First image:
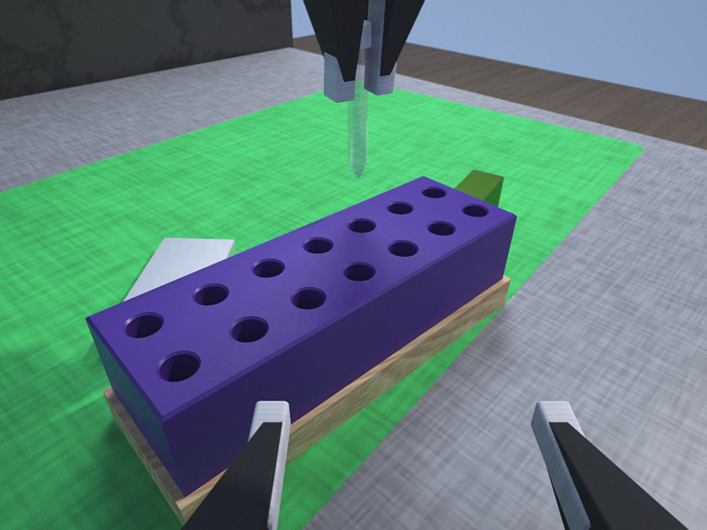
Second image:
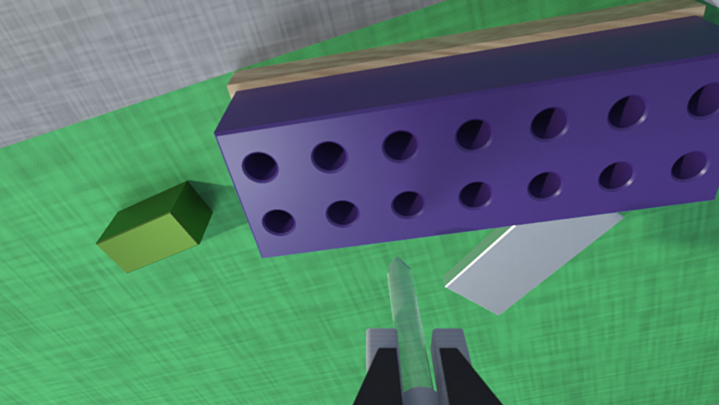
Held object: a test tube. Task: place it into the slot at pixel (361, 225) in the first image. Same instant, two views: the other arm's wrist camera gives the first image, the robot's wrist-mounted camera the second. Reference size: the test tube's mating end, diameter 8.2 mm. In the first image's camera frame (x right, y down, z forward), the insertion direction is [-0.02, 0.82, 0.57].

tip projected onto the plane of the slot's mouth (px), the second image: (394, 228)
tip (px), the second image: (397, 259)
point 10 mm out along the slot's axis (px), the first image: (362, 204)
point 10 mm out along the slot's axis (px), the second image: (411, 222)
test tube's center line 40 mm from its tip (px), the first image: (357, 83)
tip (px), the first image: (357, 177)
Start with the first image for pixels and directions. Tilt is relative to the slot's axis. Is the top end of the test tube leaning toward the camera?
Yes
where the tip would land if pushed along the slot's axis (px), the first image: (357, 212)
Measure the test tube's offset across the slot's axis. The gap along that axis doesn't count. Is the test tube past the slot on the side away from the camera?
Yes
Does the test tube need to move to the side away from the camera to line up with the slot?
No
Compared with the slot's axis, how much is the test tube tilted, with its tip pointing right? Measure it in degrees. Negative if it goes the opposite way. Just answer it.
1
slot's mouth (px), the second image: (408, 205)
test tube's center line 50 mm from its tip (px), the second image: (417, 385)
